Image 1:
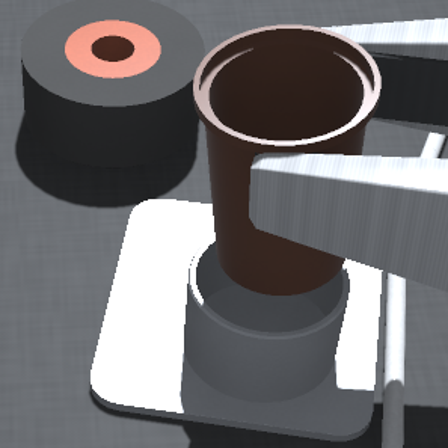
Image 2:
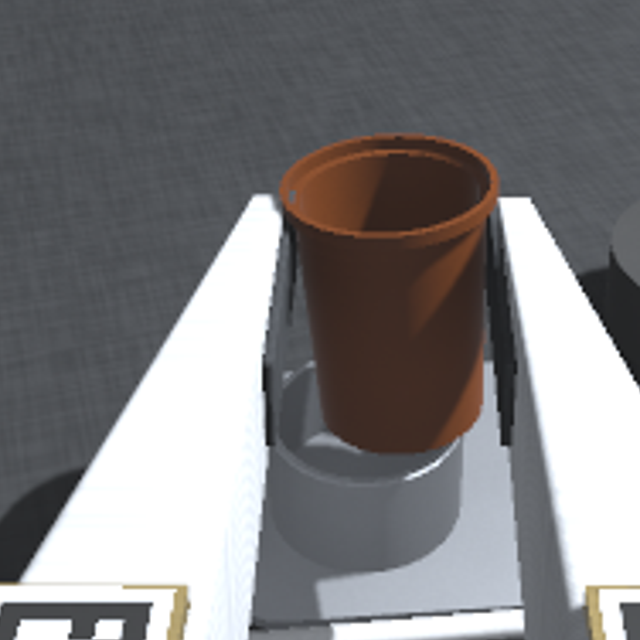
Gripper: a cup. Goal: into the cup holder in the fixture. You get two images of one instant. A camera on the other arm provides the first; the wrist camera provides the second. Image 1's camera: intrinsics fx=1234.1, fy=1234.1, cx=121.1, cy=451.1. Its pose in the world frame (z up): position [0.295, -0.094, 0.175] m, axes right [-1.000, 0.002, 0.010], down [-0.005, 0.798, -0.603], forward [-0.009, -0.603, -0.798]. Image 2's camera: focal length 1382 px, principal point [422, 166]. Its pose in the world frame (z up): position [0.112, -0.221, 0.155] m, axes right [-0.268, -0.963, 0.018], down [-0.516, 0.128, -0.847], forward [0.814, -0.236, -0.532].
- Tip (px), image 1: [281, 247]
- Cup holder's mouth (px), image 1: [269, 277]
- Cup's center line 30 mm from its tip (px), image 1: [285, 119]
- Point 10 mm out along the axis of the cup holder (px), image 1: [275, 237]
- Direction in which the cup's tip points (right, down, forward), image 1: [0.09, 0.57, 0.81]
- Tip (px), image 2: [401, 402]
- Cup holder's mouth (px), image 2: [365, 412]
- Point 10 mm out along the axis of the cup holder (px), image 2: [365, 361]
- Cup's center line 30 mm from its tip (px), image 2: [391, 229]
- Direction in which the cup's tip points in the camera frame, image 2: [0.04, 0.89, 0.46]
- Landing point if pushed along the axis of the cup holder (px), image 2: [401, 417]
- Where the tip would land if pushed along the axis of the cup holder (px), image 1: [279, 258]

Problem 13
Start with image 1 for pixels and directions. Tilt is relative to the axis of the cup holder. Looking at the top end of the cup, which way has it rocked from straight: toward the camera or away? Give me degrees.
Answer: Toward the camera, 3°

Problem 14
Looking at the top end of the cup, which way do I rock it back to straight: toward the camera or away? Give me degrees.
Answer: Away from the camera, 3°

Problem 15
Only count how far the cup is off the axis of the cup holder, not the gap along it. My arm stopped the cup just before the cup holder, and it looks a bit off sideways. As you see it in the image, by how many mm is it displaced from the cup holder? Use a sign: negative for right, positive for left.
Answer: -1.4 mm

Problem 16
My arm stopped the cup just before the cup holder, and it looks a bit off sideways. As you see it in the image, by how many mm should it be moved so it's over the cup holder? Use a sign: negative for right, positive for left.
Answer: +1.4 mm

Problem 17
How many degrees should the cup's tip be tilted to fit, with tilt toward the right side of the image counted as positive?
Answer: -5°

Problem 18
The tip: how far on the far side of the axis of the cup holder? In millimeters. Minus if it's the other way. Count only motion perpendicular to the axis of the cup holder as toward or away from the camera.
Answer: 5.4

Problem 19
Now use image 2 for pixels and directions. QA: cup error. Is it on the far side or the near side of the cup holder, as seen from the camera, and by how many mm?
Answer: Near side, 1.1 mm

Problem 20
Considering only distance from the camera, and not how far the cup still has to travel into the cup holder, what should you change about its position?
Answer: Move it farther from the camera

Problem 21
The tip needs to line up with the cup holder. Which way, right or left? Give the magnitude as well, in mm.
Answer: Left, 5.5 mm

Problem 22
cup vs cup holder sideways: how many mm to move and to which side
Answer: 5.5 mm, left

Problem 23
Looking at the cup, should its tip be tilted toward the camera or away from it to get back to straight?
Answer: away

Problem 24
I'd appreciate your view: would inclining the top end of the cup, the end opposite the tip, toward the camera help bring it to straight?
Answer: Yes
